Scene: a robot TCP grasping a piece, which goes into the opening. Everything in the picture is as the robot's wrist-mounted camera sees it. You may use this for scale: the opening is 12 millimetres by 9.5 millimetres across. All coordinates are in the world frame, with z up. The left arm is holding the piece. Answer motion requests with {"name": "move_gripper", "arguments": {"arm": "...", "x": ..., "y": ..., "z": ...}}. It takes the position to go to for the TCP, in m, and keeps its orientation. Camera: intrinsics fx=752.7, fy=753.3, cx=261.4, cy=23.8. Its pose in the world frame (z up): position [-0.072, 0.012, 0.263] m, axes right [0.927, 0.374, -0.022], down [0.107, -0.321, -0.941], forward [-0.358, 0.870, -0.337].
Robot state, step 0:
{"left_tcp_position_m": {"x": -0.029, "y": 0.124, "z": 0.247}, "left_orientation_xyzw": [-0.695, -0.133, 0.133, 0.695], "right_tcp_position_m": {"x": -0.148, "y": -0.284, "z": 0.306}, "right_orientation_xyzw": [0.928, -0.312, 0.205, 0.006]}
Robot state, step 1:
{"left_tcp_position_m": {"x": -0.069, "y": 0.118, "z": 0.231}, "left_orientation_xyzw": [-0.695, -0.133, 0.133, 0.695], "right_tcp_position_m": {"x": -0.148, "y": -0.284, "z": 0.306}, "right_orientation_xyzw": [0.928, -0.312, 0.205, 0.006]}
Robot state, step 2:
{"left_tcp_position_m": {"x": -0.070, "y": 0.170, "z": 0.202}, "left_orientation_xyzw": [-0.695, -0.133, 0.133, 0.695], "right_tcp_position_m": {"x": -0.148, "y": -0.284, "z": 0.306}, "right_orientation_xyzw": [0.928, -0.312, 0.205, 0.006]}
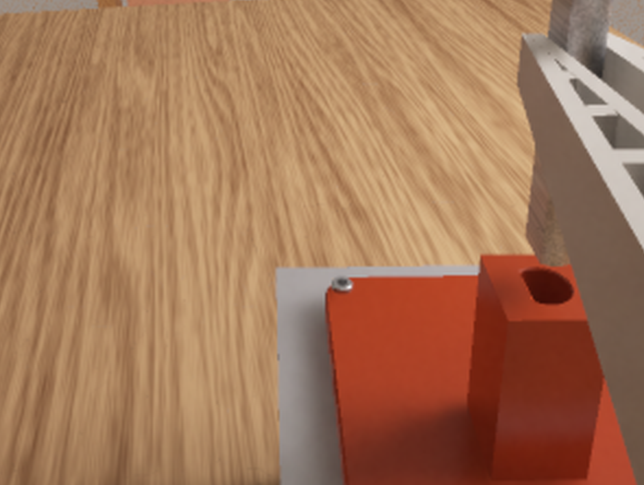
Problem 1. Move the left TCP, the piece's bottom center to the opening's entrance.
{"name": "move_gripper", "arguments": {"arm": "left", "x": -0.070, "y": 0.170, "z": 0.192}}
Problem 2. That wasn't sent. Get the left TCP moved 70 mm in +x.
{"name": "move_gripper", "arguments": {"arm": "left", "x": 0.000, "y": 0.170, "z": 0.202}}
